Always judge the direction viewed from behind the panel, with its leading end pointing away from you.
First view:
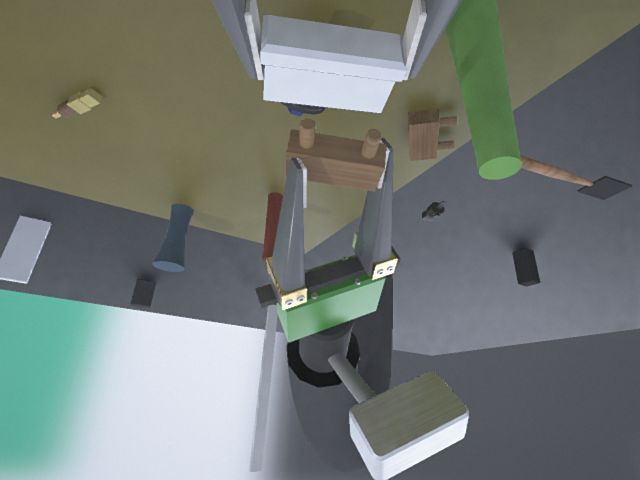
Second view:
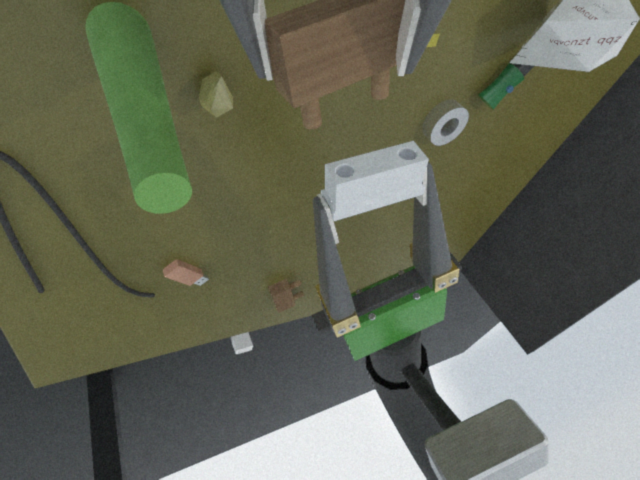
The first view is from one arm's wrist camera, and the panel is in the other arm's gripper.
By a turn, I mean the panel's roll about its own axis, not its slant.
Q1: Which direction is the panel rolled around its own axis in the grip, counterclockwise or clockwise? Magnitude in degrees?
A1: 28° counterclockwise
